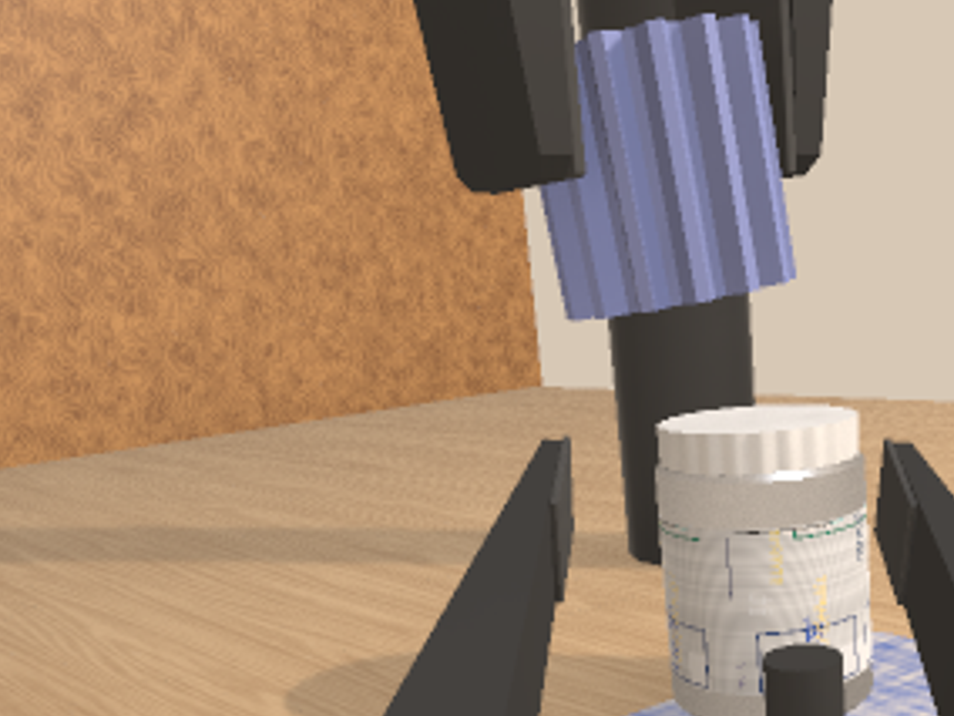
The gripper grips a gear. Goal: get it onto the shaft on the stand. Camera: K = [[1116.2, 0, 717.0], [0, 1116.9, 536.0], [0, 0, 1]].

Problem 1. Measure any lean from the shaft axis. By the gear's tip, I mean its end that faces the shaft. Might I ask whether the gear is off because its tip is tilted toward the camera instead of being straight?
No
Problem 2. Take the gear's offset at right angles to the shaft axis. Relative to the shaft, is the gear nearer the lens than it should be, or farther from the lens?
Farther
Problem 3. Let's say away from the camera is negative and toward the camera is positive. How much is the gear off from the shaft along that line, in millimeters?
-1.7 mm
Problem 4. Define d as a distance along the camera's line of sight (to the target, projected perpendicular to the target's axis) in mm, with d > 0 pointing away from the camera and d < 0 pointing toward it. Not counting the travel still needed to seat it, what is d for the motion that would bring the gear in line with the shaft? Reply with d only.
-1.7
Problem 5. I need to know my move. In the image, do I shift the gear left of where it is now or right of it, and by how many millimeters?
Right of it, 9.9 mm
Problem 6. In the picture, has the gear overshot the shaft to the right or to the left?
It has overshot to the left.
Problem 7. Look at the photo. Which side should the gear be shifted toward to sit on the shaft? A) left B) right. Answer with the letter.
B
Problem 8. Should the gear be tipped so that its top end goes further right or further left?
right
